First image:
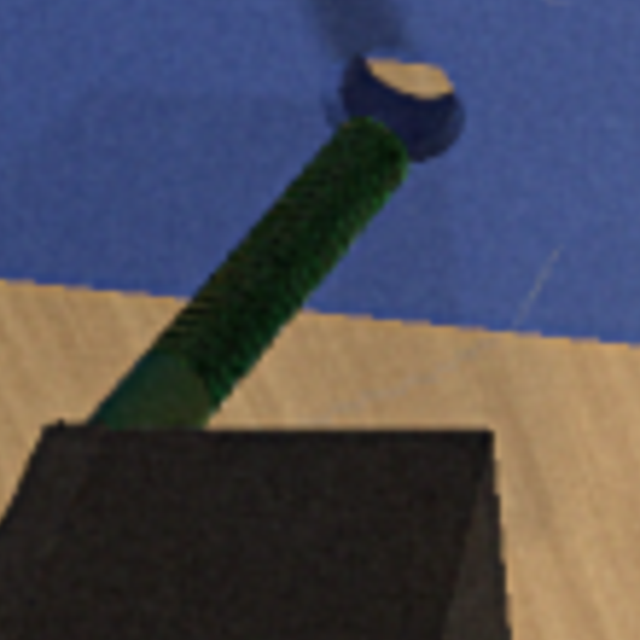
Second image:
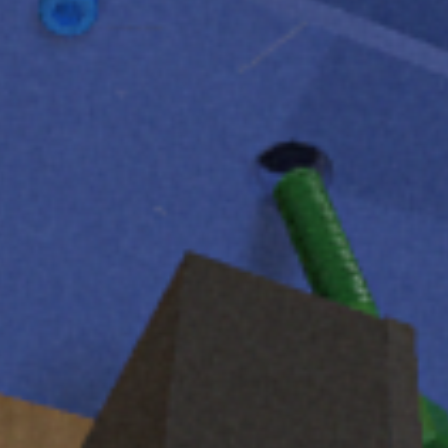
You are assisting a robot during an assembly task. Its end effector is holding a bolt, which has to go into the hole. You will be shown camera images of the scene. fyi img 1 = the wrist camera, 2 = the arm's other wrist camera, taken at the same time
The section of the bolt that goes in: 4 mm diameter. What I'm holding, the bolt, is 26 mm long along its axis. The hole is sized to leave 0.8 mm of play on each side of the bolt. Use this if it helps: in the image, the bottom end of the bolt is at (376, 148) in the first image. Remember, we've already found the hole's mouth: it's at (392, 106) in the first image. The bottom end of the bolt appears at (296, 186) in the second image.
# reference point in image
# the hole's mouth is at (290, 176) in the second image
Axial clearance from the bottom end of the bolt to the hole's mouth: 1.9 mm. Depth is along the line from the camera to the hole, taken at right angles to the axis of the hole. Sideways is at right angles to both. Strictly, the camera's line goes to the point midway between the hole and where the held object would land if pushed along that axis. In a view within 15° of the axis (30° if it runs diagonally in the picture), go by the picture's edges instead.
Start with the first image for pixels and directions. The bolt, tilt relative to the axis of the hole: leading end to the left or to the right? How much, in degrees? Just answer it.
14 degrees right
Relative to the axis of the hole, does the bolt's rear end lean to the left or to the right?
left
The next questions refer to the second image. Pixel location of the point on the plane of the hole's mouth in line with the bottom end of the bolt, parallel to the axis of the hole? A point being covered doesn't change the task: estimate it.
(295, 170)
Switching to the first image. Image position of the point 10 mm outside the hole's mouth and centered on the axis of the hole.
(308, 288)
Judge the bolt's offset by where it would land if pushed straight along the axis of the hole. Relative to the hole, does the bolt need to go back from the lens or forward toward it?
Forward toward the lens, 1 mm.
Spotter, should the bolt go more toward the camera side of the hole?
Yes
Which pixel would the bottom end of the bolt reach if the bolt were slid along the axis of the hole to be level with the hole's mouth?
(390, 117)
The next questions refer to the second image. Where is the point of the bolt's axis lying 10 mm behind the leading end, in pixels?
(337, 284)
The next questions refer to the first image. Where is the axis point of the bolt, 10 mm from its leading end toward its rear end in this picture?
(230, 323)
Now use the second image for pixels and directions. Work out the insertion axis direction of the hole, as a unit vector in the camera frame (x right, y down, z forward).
[-0.12, -0.54, 0.83]
